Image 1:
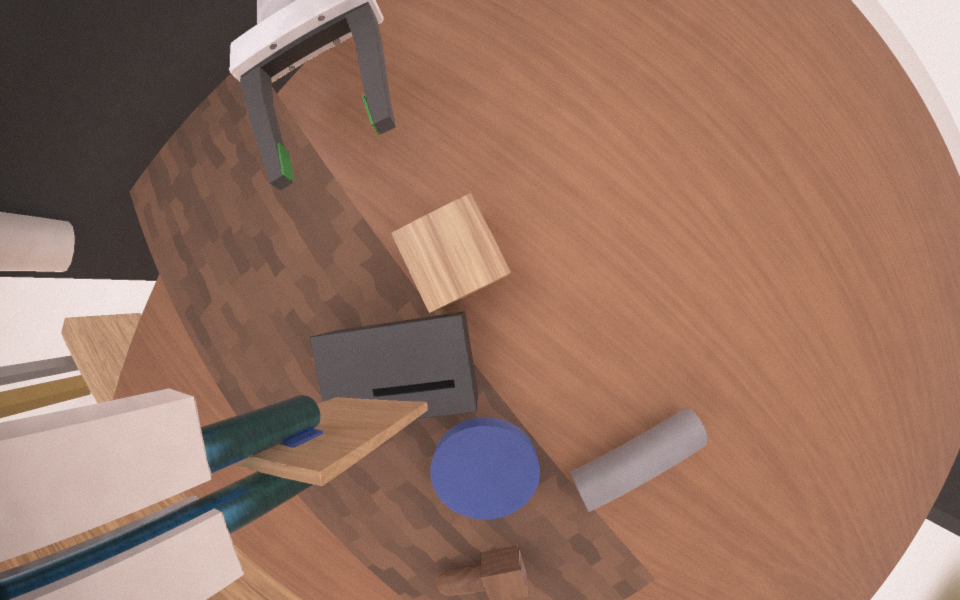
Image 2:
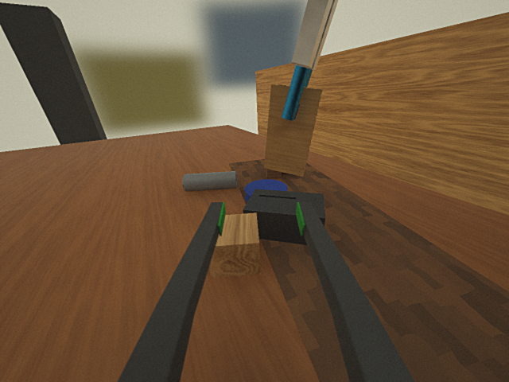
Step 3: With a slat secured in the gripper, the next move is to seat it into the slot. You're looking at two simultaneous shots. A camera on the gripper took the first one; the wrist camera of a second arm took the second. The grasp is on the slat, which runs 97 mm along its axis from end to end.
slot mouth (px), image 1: (412, 388)
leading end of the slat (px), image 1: (380, 403)
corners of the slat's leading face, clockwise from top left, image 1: (337, 397), (427, 401), (427, 410), (337, 404)
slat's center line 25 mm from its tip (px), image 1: (357, 414)
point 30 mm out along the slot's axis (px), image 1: (401, 402)
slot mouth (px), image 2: (276, 196)
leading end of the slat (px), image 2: (283, 171)
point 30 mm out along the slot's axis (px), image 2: (276, 176)
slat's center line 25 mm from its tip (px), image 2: (286, 153)
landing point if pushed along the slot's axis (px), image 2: (283, 198)
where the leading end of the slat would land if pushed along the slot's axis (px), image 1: (397, 385)
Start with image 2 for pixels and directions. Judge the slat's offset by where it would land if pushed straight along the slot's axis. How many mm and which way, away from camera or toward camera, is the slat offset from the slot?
4 mm toward the camera.
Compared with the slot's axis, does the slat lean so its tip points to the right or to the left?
left
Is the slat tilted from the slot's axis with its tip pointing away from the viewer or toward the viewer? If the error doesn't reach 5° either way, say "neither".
away
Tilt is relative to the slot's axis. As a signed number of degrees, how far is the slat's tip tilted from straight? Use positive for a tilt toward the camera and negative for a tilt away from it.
-7°
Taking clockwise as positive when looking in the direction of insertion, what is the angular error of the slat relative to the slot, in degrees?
7°
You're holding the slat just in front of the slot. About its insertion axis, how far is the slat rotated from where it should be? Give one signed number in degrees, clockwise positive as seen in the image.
+7°
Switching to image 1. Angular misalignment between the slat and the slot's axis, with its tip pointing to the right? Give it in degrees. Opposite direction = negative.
8
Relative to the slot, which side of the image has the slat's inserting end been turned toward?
Right
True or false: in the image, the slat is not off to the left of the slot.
False
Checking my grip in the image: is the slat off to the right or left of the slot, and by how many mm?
Left, 10 mm
